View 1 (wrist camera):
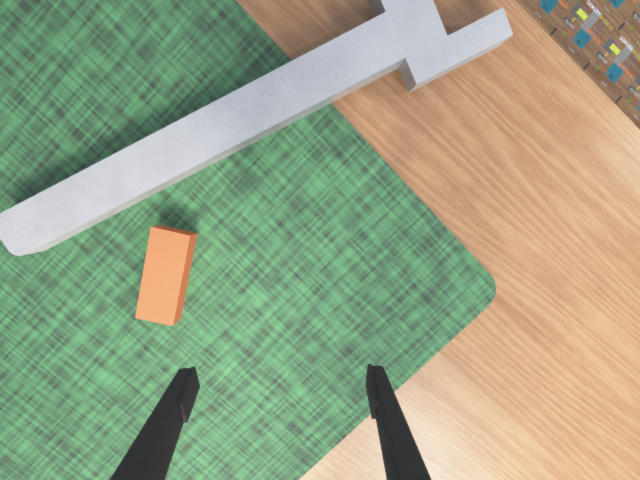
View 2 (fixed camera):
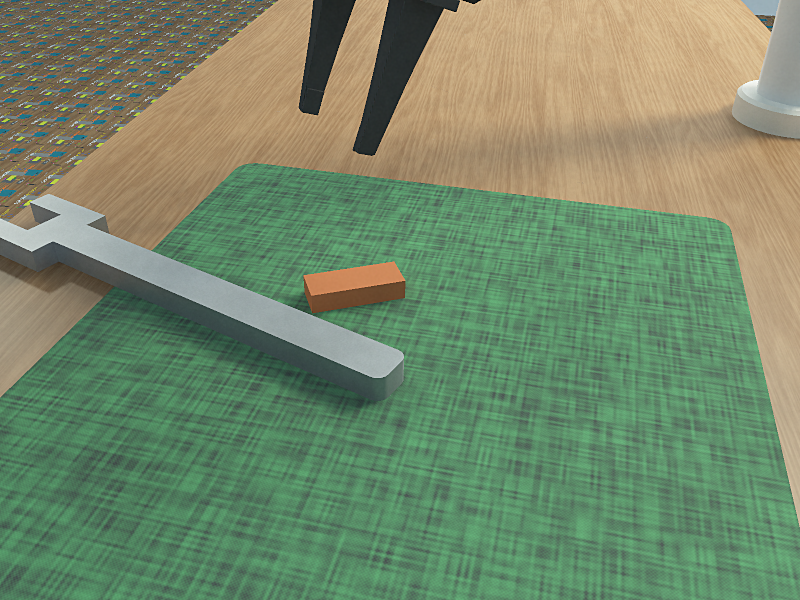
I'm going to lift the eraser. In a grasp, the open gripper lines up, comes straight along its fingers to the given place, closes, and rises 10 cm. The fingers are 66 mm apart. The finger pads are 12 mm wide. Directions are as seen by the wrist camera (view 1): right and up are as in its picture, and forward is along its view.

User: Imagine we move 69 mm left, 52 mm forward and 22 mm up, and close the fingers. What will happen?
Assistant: It's held firmly, and lifts cleanly.

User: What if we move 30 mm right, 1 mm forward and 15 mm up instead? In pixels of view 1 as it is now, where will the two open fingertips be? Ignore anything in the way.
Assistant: (275, 335) and (440, 334)
